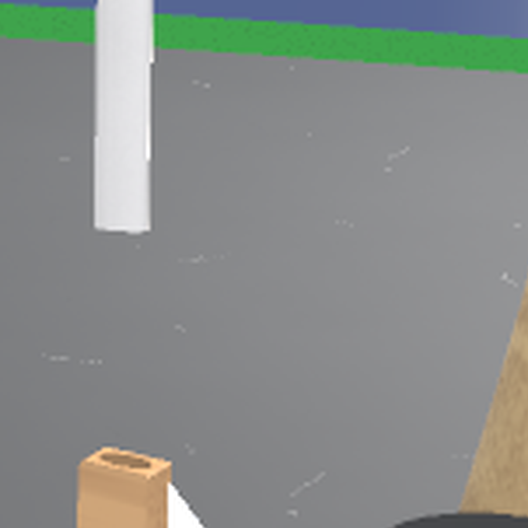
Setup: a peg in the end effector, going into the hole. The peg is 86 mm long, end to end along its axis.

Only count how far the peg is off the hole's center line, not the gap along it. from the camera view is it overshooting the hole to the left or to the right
to the left
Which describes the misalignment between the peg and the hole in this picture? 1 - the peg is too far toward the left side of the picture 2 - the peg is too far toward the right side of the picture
1
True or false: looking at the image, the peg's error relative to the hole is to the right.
False
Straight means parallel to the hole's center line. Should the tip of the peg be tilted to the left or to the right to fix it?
The tip should be tilted to the left.
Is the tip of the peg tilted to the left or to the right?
The tip is tilted to the right.
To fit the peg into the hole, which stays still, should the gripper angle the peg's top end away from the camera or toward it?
Angle the top end 7 degrees toward the camera.
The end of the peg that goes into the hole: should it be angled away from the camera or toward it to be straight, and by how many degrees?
Away from the camera, 7°
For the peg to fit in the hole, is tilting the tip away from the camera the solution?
Yes
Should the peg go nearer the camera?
No
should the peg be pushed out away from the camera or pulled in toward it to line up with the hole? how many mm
pushed out away from the camera, 3.8 mm
